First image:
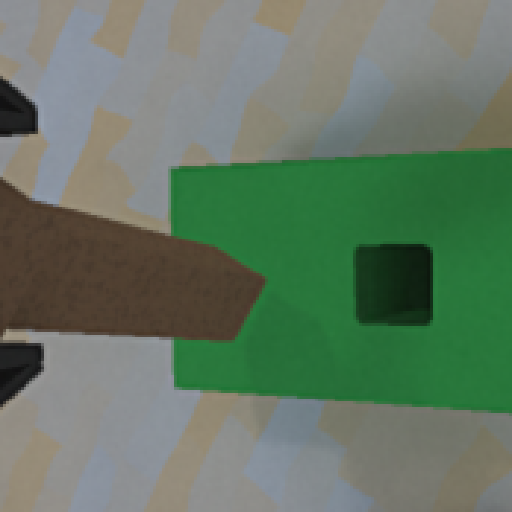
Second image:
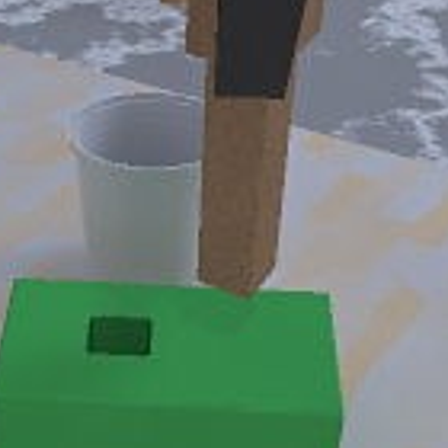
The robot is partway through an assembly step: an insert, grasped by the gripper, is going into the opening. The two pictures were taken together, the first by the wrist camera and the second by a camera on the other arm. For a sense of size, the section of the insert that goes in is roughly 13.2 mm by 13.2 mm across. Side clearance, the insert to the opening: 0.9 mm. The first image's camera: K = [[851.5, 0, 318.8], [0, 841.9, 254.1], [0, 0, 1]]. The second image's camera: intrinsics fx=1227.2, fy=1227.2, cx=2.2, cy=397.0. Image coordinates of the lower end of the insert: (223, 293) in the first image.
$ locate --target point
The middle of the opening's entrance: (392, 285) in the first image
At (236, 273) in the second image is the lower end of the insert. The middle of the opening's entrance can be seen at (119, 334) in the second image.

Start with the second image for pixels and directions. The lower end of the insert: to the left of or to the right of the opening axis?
Right
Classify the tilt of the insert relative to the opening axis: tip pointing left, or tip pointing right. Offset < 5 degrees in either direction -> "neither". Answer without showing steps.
neither
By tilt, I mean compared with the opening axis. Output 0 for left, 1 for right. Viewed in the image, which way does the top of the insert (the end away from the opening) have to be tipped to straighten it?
1
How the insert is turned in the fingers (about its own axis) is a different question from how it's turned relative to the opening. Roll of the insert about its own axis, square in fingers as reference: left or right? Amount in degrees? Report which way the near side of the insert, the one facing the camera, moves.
Left, 28 degrees
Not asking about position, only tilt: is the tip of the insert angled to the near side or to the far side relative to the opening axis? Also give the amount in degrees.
Far side, 9 degrees
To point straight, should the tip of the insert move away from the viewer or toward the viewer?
toward
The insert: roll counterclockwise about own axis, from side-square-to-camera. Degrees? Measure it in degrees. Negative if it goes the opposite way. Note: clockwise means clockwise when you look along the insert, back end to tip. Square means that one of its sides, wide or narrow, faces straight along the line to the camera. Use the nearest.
-25
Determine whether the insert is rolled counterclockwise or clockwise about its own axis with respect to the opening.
Clockwise
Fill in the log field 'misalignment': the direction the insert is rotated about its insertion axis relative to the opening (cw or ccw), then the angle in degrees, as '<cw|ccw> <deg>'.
cw 28
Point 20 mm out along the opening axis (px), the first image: (350, 292)
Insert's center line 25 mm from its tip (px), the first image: (141, 280)
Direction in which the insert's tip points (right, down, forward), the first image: [0.39, 0.12, 0.91]
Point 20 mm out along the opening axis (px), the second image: (121, 262)
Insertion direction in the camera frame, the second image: [0.03, 0.78, 0.63]
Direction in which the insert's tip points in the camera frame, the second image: [0.09, 0.67, 0.73]
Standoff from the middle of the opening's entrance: 17.9 mm
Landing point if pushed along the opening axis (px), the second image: (229, 338)
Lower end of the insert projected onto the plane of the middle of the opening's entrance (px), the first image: (270, 287)
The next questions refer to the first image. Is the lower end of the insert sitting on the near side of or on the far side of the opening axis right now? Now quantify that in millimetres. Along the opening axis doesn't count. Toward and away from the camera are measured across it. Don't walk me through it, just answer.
Far side, 25.3 mm
